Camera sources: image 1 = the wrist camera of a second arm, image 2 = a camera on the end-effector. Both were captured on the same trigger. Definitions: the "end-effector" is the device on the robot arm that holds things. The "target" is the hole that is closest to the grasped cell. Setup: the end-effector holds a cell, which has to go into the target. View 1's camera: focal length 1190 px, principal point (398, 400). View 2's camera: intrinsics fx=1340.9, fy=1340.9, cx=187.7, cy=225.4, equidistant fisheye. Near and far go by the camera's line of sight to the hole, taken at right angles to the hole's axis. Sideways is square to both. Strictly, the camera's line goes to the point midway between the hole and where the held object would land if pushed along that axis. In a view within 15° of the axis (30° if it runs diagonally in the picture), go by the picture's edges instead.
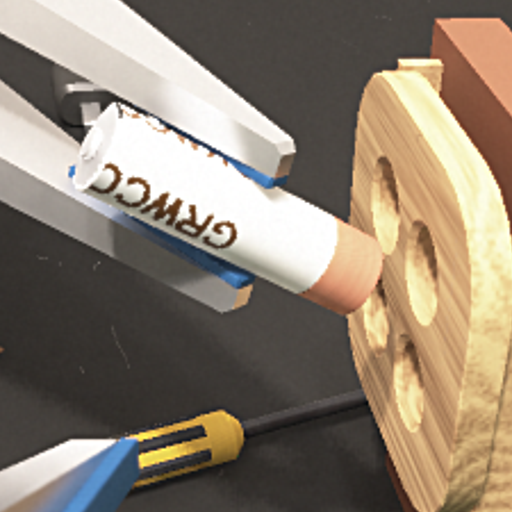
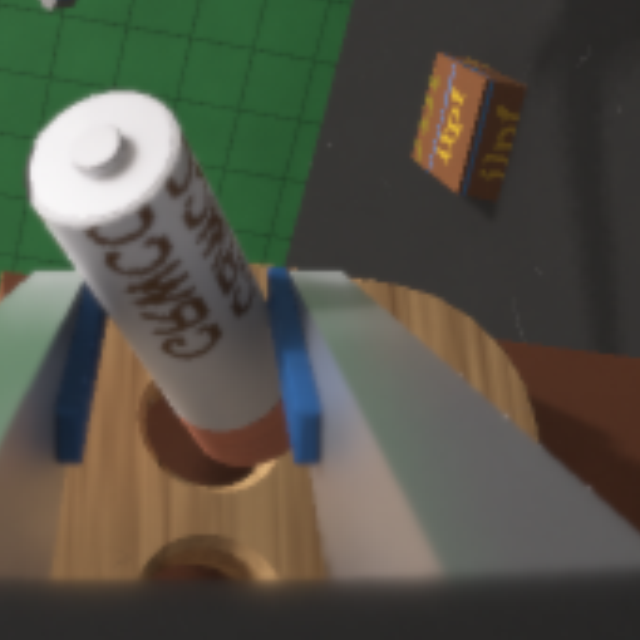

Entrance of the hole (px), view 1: (421, 273)
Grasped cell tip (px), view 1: (358, 277)
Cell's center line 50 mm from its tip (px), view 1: (95, 145)
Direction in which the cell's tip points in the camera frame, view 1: [0.76, 0.33, 0.55]
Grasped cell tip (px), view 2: (251, 411)
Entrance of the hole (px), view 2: (210, 423)
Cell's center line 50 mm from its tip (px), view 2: (99, 154)
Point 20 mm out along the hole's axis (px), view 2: (260, 344)
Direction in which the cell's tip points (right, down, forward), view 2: [0.30, 0.55, 0.78]
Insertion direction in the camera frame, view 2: [-0.26, 0.55, 0.79]
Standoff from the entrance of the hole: 10.2 mm
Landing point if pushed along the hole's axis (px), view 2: (226, 448)
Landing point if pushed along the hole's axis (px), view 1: (415, 273)

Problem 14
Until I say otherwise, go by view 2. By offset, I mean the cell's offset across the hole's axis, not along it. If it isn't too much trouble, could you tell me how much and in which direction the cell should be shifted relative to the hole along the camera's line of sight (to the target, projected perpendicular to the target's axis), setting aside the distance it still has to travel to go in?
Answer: 1.7 mm away from the camera

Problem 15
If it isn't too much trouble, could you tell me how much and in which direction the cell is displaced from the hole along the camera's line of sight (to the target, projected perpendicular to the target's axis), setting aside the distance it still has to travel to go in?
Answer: 1.7 mm toward the camera

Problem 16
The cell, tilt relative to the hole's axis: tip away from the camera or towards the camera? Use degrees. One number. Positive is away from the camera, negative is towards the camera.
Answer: 17

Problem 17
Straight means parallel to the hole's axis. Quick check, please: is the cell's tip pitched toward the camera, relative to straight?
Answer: No

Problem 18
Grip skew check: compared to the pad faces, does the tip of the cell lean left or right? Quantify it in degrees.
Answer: Right, 17°

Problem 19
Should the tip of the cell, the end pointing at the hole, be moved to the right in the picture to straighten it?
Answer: No

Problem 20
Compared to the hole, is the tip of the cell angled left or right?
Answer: Right.
